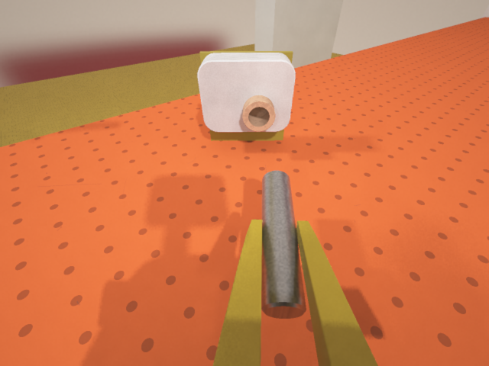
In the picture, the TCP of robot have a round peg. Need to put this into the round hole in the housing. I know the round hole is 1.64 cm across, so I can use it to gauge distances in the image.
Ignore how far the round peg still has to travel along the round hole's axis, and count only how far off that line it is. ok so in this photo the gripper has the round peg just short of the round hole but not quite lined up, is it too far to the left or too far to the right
too far to the right
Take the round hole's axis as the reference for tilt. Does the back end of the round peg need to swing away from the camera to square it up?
No
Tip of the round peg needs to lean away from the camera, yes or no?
Yes
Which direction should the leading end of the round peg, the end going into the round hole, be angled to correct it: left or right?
left
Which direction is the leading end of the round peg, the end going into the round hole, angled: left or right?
right
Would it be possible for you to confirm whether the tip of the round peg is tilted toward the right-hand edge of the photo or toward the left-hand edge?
It is tilted toward the right-hand edge.
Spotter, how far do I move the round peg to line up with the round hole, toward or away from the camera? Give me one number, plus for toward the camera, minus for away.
+7.8 mm
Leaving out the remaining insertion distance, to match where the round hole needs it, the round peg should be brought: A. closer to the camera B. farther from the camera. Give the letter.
A
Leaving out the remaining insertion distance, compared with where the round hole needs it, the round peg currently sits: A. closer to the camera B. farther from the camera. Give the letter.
B
